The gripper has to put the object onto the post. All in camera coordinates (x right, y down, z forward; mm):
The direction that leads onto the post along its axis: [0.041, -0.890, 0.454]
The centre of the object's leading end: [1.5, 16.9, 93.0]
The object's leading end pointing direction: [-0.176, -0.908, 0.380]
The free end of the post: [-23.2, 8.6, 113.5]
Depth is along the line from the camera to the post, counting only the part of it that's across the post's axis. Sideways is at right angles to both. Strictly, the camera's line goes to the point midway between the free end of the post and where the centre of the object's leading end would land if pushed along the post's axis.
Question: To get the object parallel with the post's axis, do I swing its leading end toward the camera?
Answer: no
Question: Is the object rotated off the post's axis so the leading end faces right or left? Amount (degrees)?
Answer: left, 13°
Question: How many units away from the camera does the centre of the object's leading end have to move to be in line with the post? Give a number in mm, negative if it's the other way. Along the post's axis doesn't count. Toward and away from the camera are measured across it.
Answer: 18
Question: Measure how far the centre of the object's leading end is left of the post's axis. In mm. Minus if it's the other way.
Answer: -23
